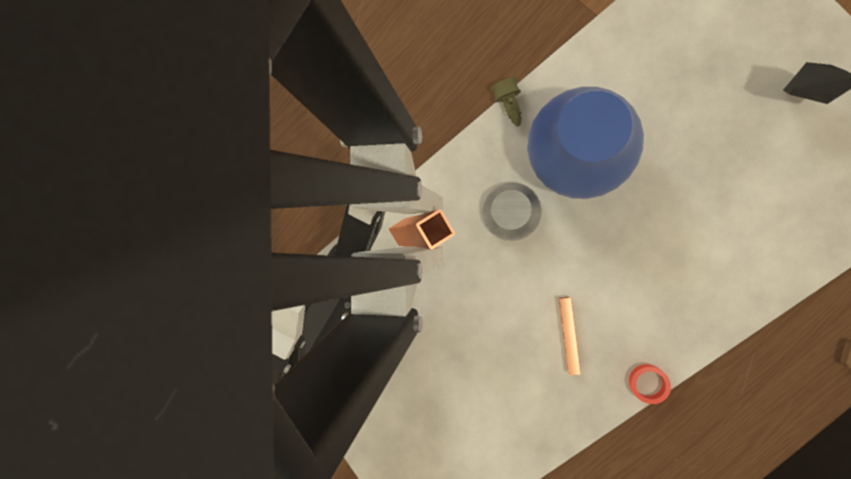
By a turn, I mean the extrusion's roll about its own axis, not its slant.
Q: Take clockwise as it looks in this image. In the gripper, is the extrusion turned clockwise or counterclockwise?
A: counterclockwise
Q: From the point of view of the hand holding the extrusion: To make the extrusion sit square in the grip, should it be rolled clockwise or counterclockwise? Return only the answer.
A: clockwise
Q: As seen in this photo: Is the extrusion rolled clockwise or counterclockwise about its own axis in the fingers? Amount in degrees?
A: 31.1° counterclockwise
